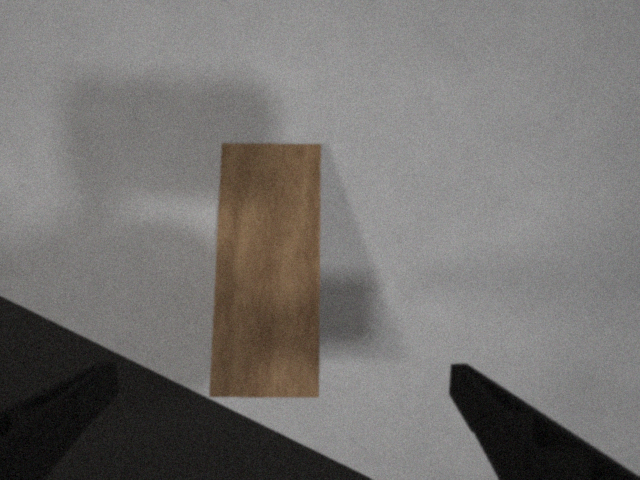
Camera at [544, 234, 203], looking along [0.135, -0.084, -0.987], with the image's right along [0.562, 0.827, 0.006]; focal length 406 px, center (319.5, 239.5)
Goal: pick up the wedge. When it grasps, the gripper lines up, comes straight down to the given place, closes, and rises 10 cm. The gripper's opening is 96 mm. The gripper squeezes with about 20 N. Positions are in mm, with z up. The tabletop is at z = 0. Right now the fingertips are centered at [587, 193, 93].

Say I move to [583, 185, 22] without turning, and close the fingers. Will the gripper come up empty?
No

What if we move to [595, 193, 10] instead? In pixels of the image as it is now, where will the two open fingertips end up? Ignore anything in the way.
[210, 306] and [404, 308]

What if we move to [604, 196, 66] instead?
[191, 373] and [457, 375]

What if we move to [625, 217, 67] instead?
[272, 388] and [537, 390]
